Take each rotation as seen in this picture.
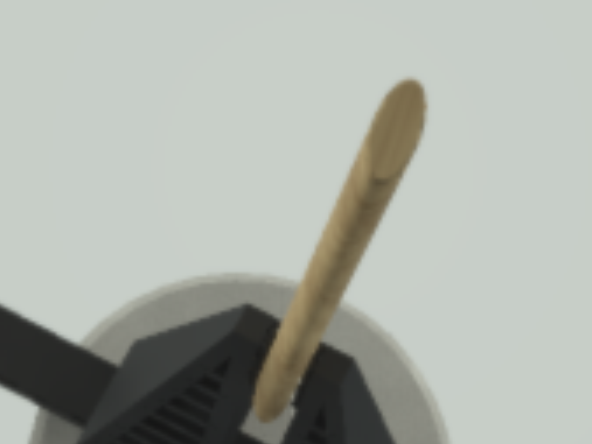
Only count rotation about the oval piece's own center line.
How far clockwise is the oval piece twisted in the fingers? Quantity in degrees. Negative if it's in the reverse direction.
-8
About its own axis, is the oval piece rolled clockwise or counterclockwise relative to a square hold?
Counterclockwise
